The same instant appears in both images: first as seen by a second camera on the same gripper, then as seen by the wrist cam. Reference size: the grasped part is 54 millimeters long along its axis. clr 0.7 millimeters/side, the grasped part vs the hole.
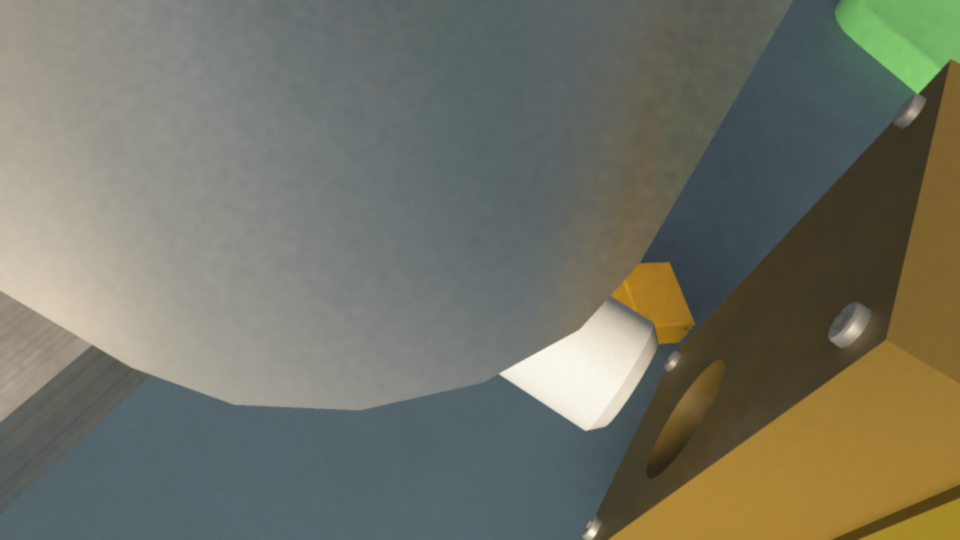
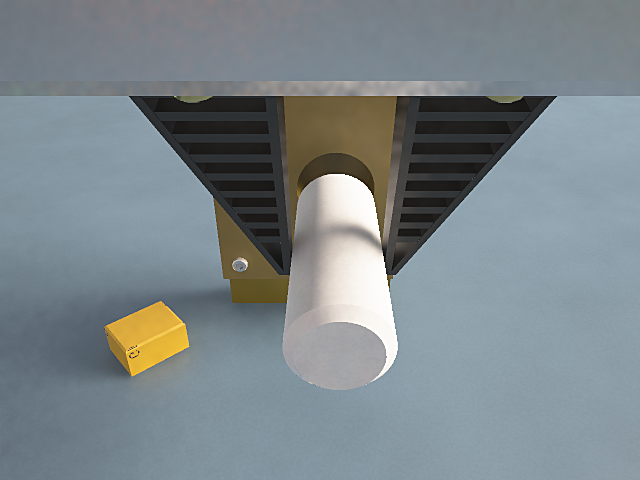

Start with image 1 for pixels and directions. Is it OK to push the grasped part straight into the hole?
Yes. It's lined up and straight, so push it straight in.
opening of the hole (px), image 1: (684, 418)
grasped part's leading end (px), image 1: (630, 383)
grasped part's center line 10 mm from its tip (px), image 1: (574, 347)
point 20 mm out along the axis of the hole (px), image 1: (571, 345)
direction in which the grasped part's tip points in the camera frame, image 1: [0.84, 0.53, -0.15]
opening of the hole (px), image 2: (335, 189)
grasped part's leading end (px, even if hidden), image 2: (335, 205)
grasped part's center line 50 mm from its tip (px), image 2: (339, 341)
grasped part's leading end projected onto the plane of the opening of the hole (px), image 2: (335, 189)
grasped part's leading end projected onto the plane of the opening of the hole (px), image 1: (684, 417)
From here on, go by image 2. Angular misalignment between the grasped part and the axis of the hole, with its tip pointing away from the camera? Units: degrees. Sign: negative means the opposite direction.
0
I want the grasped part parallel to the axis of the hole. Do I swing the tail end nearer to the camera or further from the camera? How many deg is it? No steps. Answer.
0 degrees
